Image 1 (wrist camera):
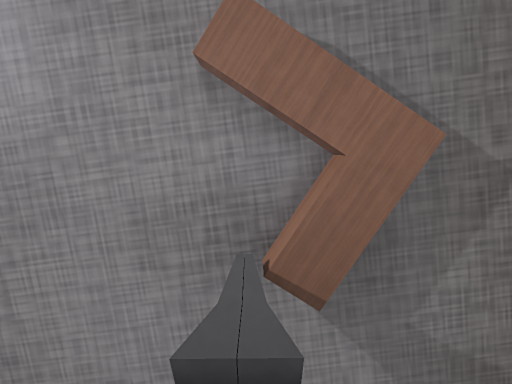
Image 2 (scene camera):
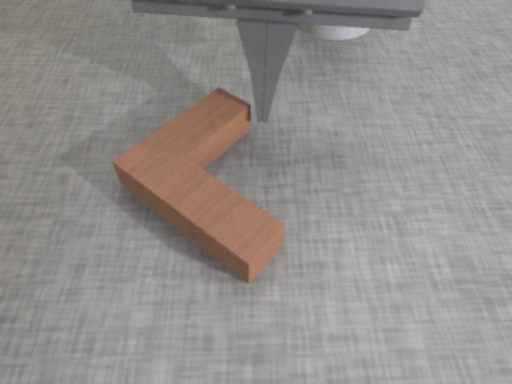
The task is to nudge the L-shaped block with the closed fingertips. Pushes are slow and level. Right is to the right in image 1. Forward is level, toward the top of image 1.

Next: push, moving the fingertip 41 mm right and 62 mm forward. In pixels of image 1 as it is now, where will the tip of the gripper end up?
(362, 86)

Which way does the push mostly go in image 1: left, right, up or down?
up

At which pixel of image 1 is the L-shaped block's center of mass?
(320, 149)

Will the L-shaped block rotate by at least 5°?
No.
